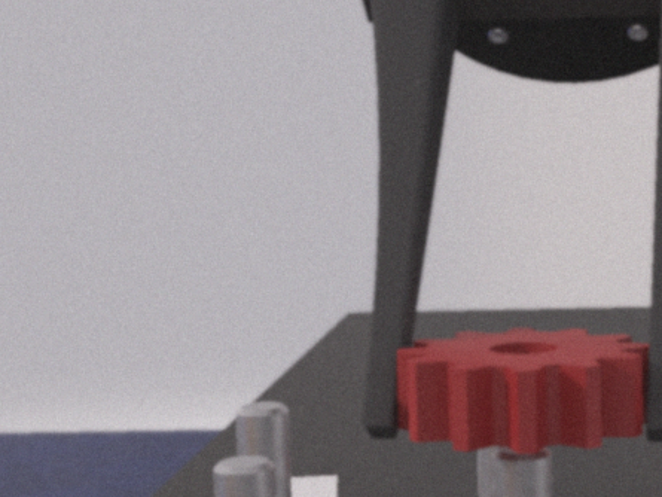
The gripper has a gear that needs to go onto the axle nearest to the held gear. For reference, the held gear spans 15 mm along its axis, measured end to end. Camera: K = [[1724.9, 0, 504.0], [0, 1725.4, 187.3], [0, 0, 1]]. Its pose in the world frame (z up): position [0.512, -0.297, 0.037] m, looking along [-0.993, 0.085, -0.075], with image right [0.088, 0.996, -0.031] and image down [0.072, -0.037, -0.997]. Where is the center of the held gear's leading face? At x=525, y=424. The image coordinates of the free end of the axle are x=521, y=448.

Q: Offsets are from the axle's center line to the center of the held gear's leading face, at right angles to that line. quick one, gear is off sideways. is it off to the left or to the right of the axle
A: to the right
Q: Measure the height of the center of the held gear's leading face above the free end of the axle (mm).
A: 4.7
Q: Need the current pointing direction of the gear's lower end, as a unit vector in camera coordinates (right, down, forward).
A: [0.02, 1.00, 0.08]
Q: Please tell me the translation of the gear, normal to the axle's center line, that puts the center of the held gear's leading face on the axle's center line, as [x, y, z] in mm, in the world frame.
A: [-0.2, -0.8, 0.0]
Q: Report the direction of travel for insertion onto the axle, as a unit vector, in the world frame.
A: [0.00, 0.00, -1.00]
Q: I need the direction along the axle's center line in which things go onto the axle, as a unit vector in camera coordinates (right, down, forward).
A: [0.03, 1.00, 0.08]
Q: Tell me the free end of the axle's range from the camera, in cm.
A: 34.2 cm
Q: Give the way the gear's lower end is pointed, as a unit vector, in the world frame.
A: [0.00, -0.01, -1.00]
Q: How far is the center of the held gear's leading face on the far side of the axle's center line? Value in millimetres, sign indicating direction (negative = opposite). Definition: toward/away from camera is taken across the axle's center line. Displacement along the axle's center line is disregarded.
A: -0.2
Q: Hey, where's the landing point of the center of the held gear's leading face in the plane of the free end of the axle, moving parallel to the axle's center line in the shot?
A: x=525, y=448
